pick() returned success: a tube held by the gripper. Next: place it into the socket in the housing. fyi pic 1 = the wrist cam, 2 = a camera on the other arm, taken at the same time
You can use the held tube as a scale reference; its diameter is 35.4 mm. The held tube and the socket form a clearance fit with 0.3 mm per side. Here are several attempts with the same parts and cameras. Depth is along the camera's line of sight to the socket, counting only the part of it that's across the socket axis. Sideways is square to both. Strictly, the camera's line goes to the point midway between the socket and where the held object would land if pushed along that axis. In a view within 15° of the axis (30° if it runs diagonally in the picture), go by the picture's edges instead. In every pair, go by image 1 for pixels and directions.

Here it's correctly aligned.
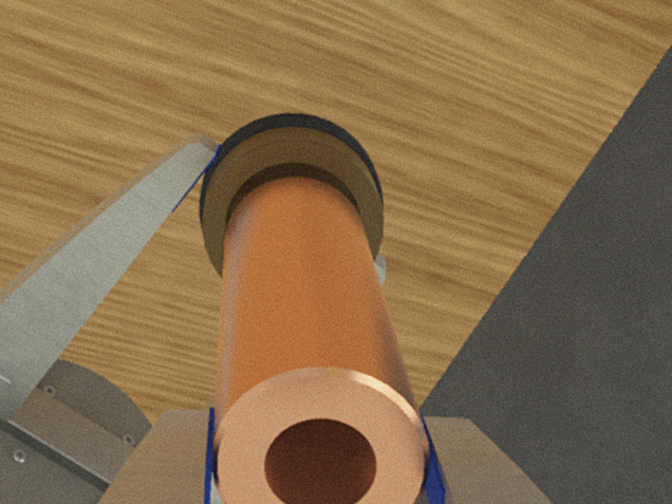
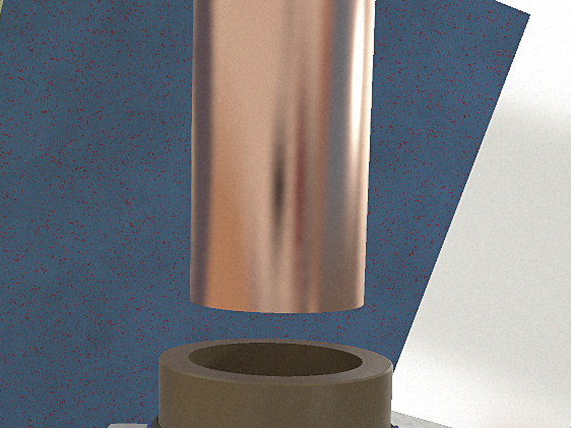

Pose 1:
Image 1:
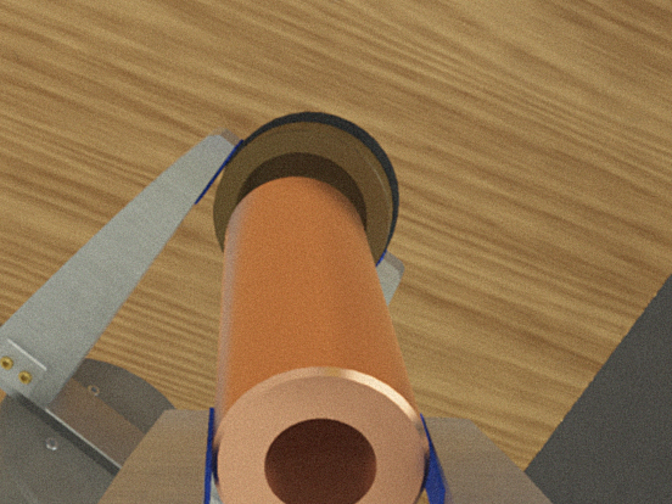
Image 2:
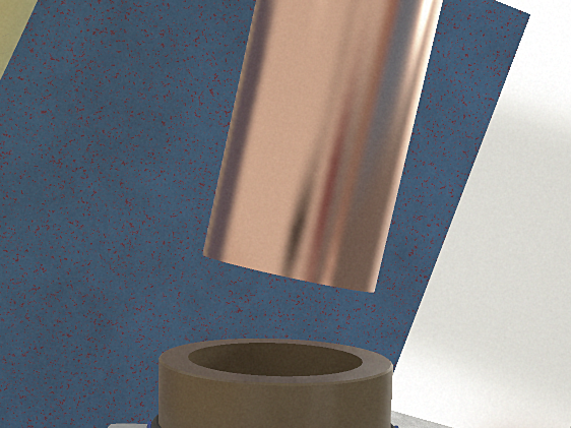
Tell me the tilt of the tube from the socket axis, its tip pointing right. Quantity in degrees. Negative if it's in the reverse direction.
-11
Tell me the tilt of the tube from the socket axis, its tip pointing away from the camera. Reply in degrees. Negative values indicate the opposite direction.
0
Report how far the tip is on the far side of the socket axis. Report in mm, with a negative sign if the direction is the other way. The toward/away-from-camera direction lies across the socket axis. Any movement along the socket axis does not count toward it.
1.6

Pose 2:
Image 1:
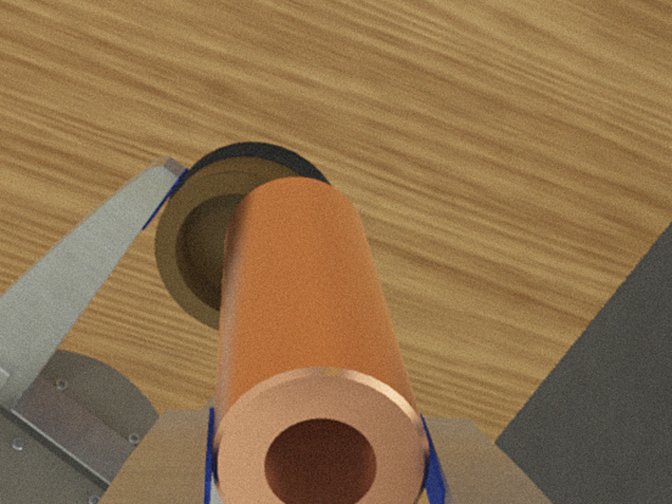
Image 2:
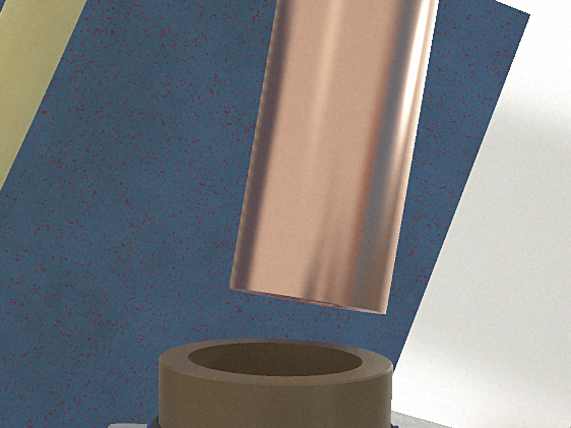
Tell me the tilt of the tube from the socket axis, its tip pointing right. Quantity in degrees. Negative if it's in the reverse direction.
-10
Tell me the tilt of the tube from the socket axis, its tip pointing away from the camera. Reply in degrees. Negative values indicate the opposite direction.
6
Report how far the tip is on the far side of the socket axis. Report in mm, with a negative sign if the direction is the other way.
-14.9

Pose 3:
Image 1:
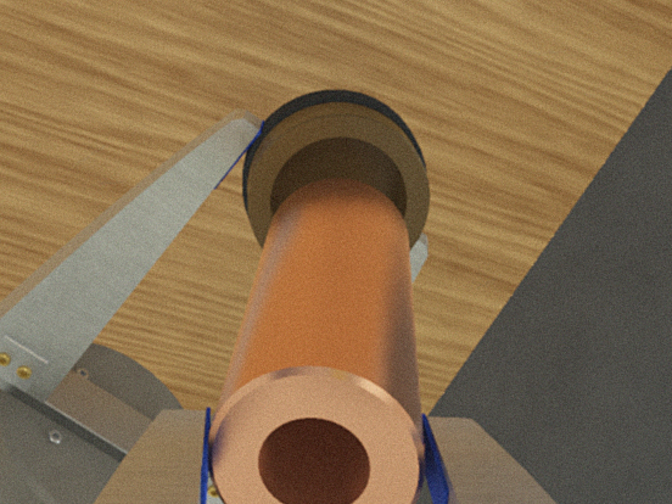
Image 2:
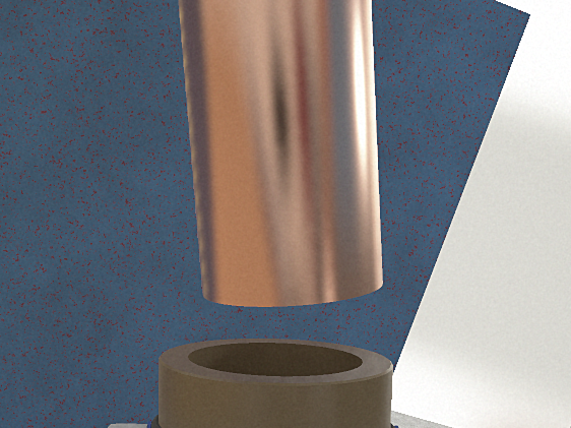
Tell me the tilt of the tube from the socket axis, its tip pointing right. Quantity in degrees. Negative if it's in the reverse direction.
6
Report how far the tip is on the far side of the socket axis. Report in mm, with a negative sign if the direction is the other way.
5.7

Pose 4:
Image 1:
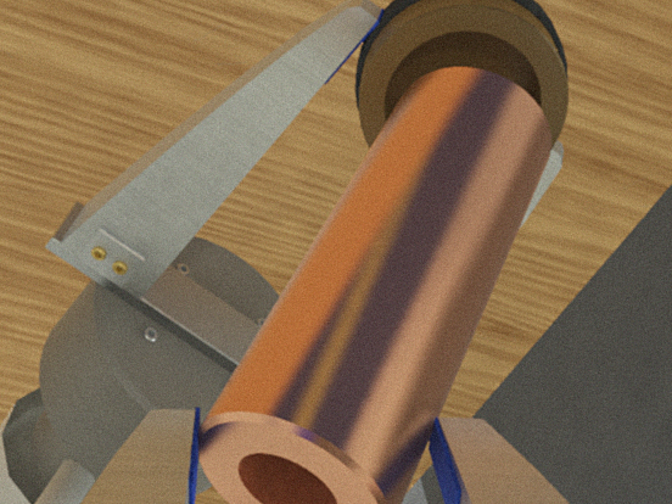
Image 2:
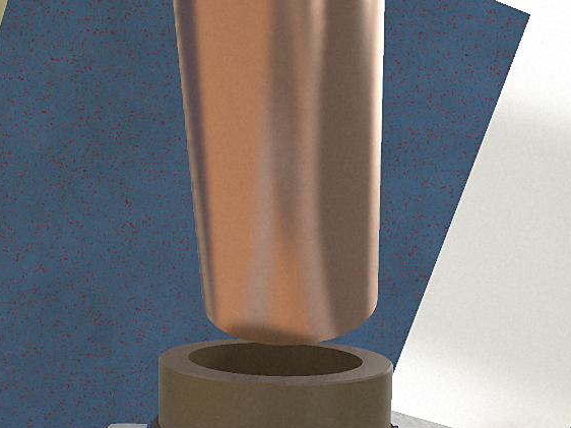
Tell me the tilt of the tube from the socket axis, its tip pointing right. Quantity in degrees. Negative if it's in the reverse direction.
21
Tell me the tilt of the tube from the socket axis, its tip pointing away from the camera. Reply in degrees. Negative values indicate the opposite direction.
-13
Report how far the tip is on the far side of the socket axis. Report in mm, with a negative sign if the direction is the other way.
2.4

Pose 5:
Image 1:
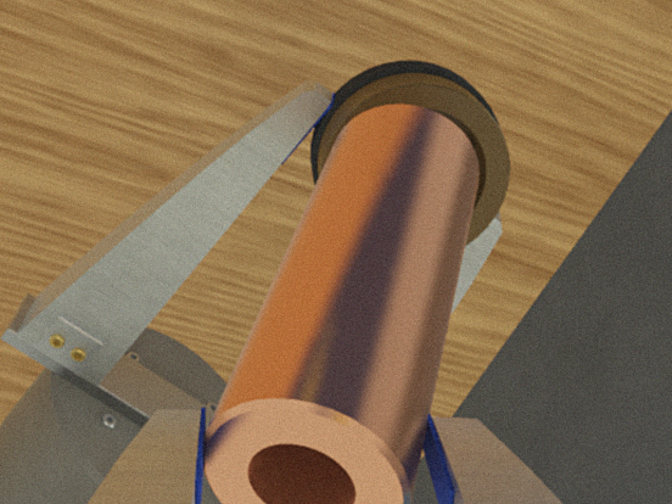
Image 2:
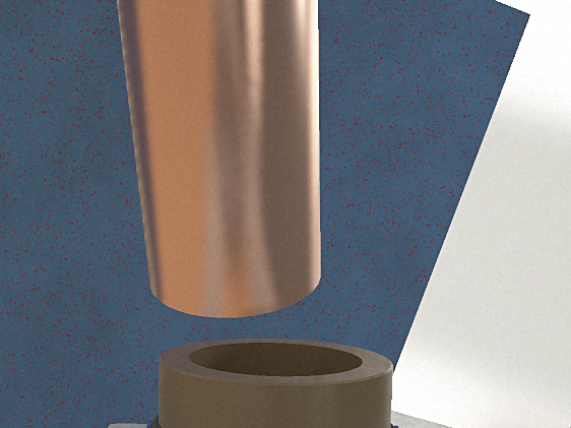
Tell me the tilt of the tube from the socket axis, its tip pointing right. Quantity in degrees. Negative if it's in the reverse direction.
21
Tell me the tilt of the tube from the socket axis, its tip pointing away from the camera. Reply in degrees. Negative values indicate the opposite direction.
-5
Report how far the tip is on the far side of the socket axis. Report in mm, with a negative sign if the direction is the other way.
-8.5
